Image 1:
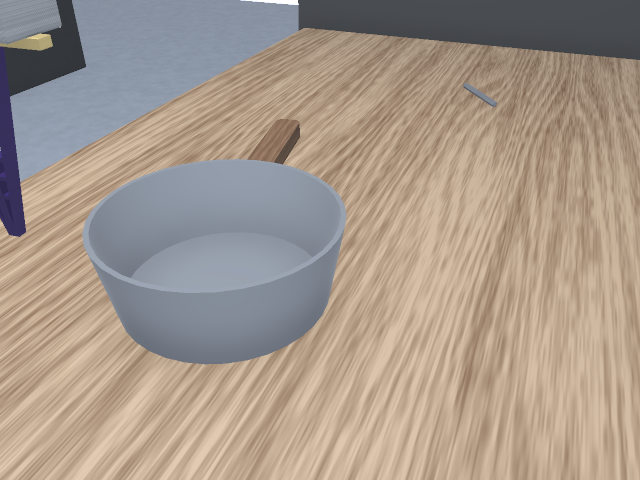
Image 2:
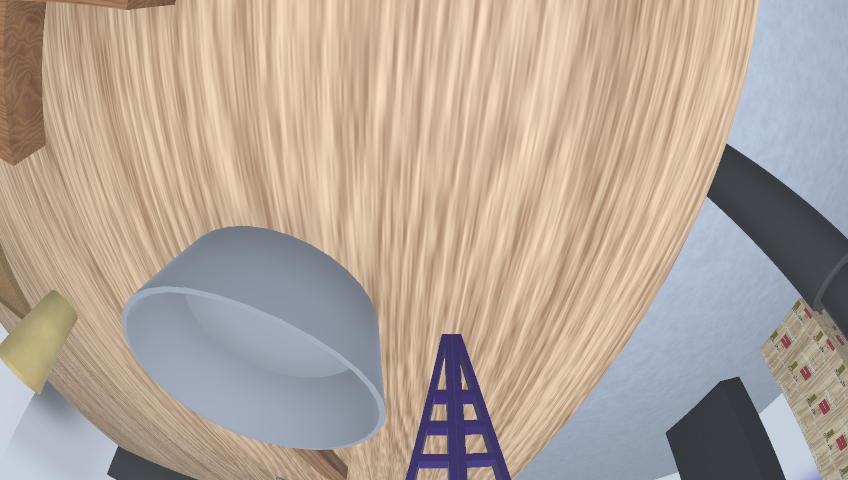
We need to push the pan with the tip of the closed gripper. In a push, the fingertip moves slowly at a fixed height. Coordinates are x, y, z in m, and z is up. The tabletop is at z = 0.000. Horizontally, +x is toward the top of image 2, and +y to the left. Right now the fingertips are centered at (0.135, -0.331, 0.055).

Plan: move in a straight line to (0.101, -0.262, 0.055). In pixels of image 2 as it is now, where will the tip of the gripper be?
(310, 374)

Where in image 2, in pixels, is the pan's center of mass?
(266, 345)

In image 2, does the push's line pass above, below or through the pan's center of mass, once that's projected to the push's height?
Through it

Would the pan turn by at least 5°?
No

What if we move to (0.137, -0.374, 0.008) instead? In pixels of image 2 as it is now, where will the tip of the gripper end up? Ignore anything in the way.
(528, 263)

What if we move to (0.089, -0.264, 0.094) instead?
(305, 452)
